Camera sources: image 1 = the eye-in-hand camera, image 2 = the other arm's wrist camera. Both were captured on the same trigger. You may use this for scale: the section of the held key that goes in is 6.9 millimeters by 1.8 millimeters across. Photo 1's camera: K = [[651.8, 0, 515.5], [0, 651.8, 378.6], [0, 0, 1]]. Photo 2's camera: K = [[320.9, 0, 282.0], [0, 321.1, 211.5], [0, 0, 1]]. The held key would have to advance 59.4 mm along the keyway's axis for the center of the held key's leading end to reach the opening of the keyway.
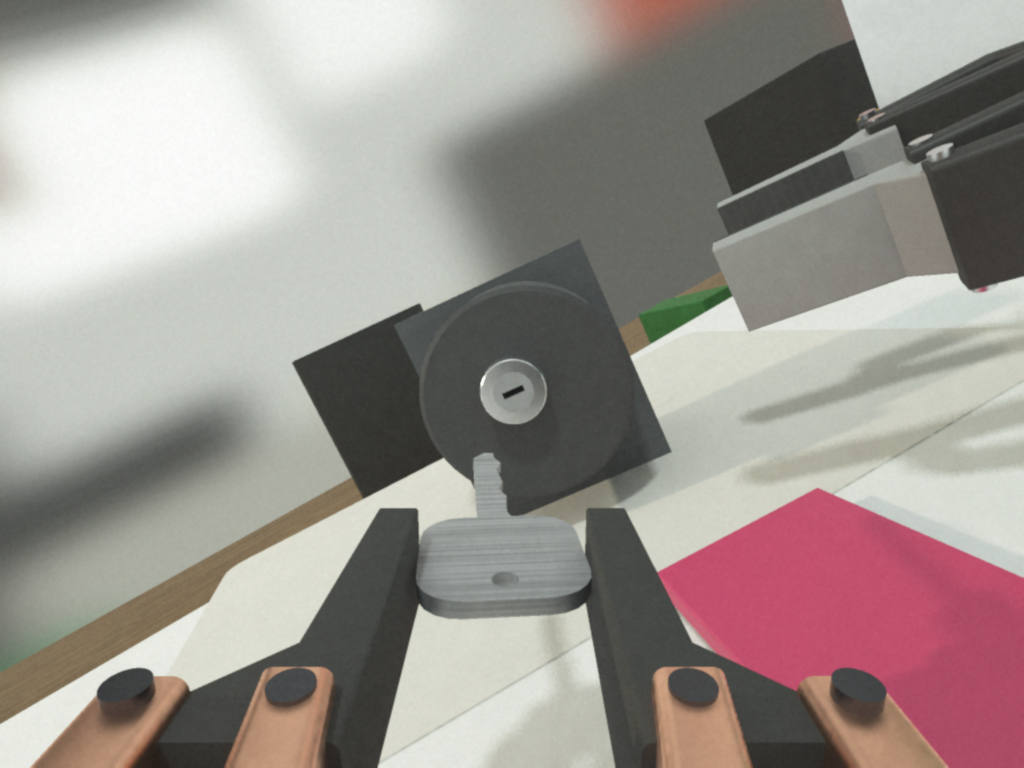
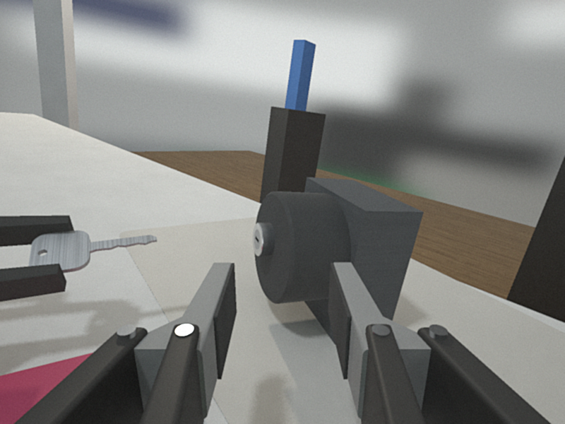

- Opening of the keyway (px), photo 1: (513, 392)
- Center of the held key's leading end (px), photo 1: (488, 456)
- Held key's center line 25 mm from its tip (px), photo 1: (494, 503)
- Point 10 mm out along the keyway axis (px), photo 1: (512, 399)
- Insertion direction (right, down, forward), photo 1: [0.03, -0.18, 0.98]
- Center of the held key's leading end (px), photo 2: (156, 239)
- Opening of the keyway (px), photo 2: (257, 239)
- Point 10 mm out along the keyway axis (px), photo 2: (241, 239)
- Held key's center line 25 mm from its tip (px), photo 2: (108, 245)
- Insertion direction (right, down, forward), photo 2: [0.93, 0.01, 0.38]
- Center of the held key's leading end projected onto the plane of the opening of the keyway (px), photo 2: (255, 237)
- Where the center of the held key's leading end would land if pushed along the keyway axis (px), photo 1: (501, 400)

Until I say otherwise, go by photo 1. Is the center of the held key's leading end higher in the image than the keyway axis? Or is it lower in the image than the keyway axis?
Lower

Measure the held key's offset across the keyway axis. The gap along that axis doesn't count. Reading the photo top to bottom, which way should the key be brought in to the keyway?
Toward the top

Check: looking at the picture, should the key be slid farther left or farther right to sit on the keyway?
Farther right

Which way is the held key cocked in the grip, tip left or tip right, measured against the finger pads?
Left

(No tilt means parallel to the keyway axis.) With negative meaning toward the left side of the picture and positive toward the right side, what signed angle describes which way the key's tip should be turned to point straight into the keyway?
+7°

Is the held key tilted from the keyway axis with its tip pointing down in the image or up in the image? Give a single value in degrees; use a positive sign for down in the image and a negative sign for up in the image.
-3

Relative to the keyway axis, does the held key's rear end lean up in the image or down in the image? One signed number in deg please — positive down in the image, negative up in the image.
+3

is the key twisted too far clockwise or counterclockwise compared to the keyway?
clockwise

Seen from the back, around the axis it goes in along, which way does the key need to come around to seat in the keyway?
Counterclockwise
